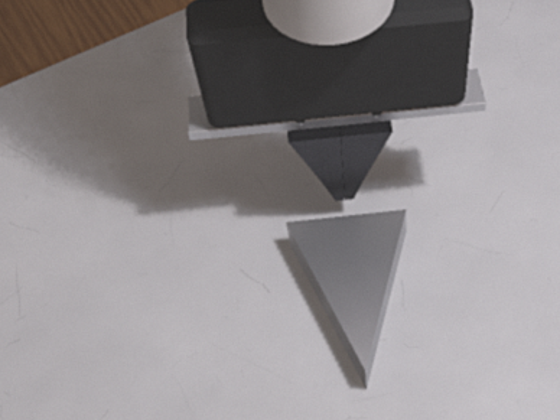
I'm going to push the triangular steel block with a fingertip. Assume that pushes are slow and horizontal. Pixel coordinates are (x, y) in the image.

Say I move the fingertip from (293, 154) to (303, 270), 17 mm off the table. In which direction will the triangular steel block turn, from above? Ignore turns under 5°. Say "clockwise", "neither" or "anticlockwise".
anticlockwise
